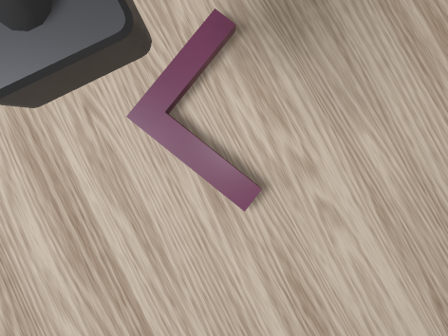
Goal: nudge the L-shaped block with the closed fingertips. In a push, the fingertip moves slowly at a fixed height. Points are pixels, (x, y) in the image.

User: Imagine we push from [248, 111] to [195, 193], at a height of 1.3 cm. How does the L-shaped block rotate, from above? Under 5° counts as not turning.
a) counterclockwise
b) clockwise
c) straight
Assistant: b
